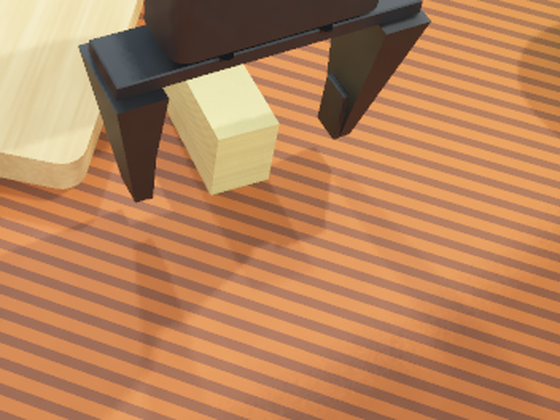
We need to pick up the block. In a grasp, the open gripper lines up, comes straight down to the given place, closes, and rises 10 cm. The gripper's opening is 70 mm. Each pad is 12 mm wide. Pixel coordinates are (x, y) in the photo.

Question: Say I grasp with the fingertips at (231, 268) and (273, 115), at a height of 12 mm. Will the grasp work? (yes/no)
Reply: no
